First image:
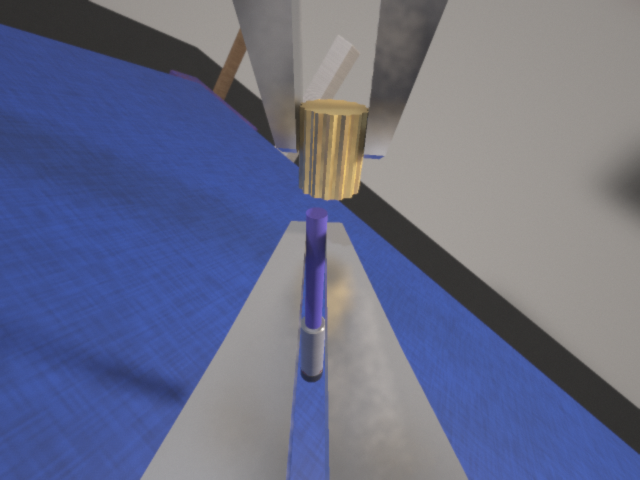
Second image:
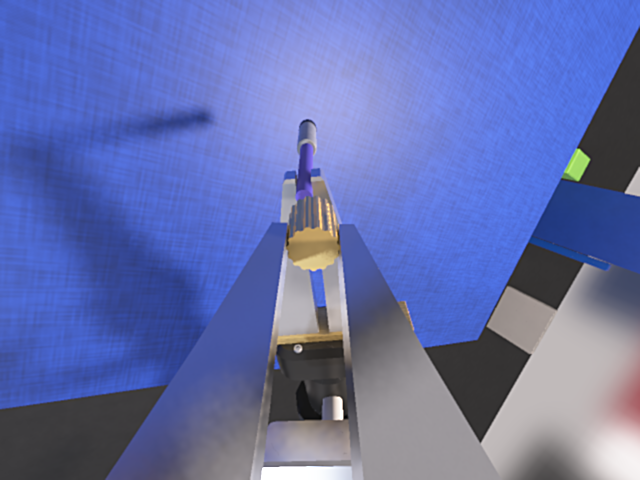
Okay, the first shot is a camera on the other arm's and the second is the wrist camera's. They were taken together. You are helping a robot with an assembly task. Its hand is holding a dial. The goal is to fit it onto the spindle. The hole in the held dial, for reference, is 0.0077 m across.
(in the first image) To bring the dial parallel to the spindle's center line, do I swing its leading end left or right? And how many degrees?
right, 1°
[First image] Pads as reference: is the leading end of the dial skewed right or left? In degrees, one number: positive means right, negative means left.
-2
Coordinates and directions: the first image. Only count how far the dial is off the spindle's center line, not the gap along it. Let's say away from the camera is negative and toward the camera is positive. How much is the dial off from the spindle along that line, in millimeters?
+2.6 mm
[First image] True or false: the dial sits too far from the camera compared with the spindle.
False
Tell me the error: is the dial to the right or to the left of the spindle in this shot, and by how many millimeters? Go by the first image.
To the right, 3.4 millimeters
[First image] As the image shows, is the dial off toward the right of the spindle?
Yes
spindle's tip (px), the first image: (316, 213)
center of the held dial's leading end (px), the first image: (328, 186)
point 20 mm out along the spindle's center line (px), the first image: (318, 156)
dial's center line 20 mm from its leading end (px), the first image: (333, 118)
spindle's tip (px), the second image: (304, 197)
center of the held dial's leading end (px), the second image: (312, 216)
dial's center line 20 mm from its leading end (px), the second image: (313, 244)
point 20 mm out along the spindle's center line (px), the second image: (302, 222)
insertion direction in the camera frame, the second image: [-0.02, -0.59, 0.81]
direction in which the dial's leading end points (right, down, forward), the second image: [-0.03, -0.56, 0.83]
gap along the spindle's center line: 11.6 mm
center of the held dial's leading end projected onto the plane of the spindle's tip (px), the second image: (312, 202)
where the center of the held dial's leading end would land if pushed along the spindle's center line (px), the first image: (326, 217)
